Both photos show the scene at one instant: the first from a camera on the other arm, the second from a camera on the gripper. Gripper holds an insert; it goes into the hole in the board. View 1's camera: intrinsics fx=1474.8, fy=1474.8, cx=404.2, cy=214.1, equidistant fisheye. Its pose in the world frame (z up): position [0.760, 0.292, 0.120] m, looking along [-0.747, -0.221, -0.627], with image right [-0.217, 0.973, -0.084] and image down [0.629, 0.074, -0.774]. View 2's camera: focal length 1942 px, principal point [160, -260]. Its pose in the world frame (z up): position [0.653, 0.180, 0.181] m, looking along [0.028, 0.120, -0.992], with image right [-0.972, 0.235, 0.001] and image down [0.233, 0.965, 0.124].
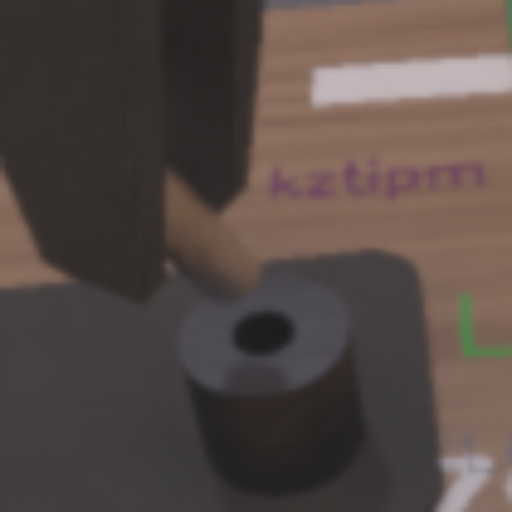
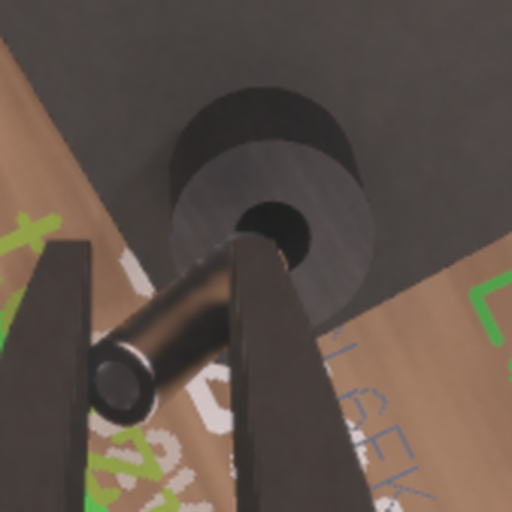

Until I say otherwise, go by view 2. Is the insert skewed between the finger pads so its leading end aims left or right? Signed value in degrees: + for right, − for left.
+27
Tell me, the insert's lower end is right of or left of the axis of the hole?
Left
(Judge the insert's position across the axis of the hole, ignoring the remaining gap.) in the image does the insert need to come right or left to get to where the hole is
right
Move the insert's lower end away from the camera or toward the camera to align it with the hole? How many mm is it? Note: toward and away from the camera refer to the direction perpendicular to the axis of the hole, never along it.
Away, 1.4 mm
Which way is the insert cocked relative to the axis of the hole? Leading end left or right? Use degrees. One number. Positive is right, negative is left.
+27
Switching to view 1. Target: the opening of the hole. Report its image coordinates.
[263, 333]
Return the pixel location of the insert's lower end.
[228, 274]
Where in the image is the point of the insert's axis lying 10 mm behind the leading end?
[188, 233]
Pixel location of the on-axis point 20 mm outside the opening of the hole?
[232, 179]
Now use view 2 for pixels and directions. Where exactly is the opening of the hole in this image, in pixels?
[272, 238]
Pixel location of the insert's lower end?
[252, 269]
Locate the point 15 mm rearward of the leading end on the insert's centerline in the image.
[169, 340]
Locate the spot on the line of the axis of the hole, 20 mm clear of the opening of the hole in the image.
[287, 335]
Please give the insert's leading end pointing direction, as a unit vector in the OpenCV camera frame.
[0.46, -0.12, 0.88]
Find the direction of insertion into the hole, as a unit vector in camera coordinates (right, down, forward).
[0.00, -0.12, 0.99]
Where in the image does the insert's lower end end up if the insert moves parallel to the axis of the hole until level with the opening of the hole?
[247, 226]
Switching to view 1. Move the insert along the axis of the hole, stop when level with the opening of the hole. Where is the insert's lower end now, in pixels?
[243, 344]
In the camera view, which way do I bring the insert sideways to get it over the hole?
To the right
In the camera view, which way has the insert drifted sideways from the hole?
To the left
